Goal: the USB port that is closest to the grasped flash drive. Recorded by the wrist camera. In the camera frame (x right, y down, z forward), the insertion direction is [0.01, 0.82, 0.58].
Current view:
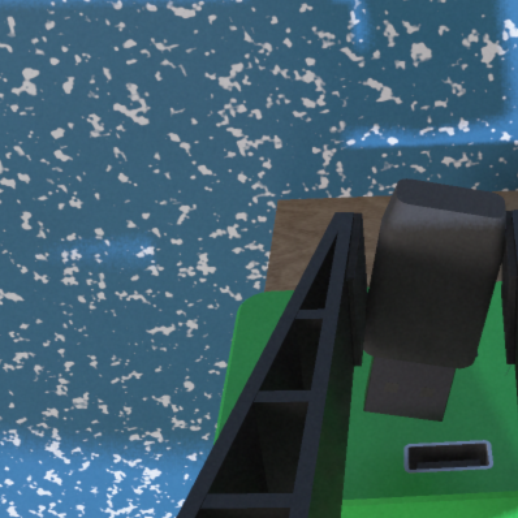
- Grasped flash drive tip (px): [403, 407]
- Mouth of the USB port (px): [448, 456]
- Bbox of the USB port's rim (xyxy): [407, 443, 489, 470]
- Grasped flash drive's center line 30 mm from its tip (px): [440, 246]
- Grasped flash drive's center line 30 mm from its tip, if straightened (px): [395, 244]
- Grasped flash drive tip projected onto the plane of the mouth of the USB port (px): [405, 441]
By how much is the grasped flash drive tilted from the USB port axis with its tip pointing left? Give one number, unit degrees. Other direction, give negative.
+12
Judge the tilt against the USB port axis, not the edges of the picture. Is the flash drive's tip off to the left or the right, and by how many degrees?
The left, 12°
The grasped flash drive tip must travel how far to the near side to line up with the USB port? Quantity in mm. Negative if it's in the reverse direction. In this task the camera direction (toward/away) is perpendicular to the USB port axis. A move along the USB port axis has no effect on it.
+3.4
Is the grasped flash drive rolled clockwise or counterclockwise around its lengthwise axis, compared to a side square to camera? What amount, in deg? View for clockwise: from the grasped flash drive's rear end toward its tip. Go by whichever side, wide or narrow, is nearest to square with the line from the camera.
Counterclockwise, 7°
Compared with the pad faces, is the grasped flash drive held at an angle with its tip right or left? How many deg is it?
Left, 12°
